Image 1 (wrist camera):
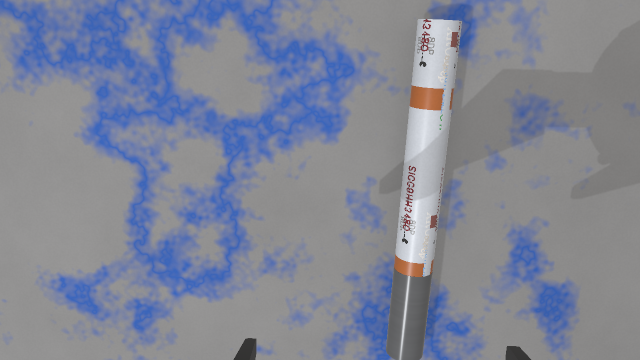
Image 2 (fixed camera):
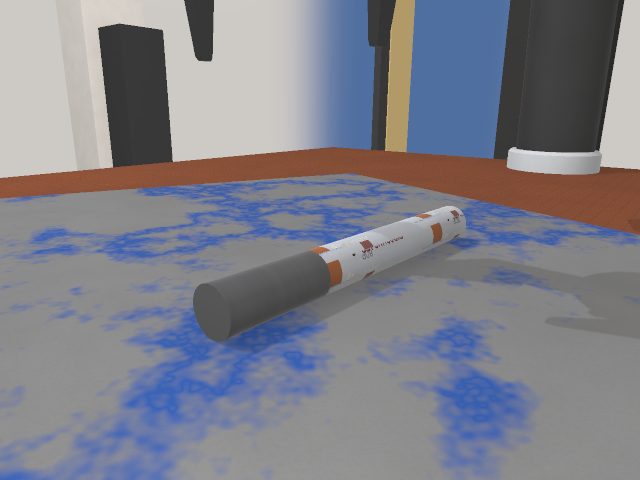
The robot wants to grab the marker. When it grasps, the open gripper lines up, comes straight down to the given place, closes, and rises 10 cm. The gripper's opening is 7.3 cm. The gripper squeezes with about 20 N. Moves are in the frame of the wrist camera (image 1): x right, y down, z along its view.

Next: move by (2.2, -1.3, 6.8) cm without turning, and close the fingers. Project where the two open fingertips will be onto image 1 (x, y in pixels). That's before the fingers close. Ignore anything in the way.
(327, 265) and (501, 269)

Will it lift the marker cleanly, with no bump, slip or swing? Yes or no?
Yes
